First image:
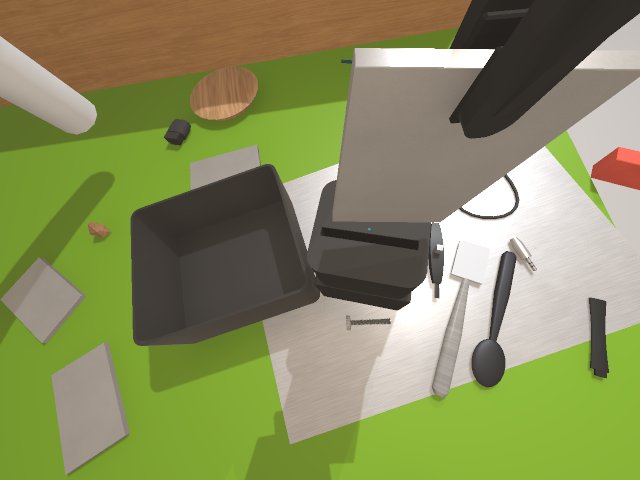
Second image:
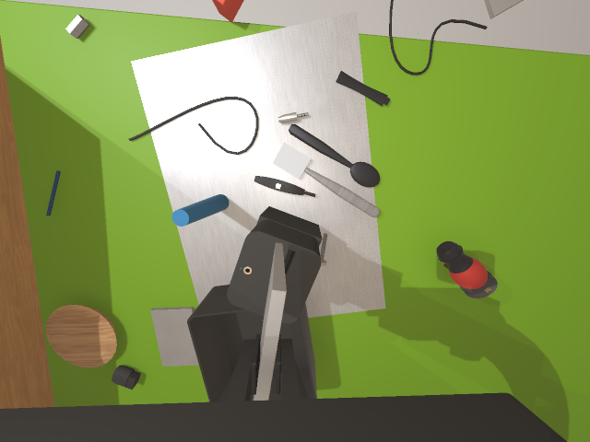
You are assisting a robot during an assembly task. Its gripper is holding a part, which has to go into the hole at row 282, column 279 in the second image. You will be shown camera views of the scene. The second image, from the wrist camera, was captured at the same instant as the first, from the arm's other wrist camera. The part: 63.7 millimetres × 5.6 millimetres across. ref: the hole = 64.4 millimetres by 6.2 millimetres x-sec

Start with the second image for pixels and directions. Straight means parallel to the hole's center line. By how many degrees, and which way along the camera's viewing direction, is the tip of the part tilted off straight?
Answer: 8.4° away from the camera

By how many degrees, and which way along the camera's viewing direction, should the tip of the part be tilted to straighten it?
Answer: 8.4° toward the camera

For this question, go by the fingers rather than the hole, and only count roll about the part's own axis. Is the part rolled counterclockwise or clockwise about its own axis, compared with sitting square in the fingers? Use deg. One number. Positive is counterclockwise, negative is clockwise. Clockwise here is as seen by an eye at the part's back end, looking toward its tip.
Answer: -7.7

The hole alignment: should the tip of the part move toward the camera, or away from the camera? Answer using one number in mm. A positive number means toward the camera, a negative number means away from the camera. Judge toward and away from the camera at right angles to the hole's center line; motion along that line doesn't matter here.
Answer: -9.6

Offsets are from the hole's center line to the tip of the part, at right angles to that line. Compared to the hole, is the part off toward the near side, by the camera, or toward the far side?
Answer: Toward the near side, 9.6 mm.

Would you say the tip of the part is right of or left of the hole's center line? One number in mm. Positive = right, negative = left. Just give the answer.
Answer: -6.0

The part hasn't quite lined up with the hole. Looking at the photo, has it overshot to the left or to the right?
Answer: It has overshot to the left.

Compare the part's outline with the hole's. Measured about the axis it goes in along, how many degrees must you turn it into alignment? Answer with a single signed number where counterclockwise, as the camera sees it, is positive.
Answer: -11.2 degrees

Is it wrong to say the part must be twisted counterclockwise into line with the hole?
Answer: Yes

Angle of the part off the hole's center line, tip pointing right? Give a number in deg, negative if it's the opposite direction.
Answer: -4.5
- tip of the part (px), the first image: [385, 217]
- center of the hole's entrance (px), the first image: [367, 237]
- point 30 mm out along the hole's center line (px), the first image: [369, 218]
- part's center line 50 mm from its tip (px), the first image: [416, 174]
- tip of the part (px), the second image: [272, 281]
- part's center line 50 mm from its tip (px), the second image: [270, 309]
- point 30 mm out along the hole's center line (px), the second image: [275, 300]
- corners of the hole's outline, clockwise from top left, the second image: [288, 249], [295, 252], [271, 312], [265, 310]
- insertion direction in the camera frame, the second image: [0.04, -0.21, 0.98]
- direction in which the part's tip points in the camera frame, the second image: [-0.07, -0.09, 0.99]
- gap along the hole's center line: 19.3 mm
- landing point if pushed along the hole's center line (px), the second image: [275, 271]
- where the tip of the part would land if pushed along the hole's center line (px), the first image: [382, 230]

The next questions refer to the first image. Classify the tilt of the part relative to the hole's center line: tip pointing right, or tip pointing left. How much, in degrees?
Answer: left, 8.9°

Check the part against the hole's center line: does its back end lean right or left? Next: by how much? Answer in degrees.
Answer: right, 8.9°

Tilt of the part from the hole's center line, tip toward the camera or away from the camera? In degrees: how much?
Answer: away, 3.4°

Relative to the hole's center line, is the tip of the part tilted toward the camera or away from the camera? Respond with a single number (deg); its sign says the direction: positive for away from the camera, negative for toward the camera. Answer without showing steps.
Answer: 3.4

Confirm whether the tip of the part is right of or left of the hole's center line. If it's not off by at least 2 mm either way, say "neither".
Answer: right
